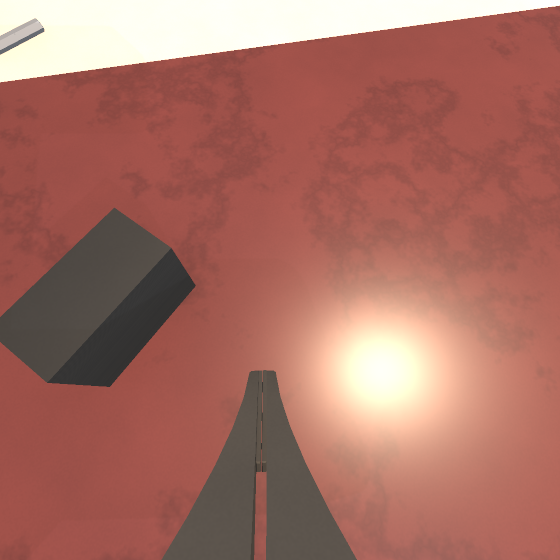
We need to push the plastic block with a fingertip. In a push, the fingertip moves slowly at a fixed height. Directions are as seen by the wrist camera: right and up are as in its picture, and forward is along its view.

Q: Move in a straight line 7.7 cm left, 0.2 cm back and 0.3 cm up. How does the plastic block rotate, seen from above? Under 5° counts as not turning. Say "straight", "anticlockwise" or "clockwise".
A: clockwise

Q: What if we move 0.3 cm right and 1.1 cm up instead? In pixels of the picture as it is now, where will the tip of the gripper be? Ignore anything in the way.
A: (270, 345)

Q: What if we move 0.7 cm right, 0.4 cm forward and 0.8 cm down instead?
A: (281, 392)

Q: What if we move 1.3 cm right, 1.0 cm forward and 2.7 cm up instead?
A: (296, 299)

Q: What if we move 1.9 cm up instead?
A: (262, 321)
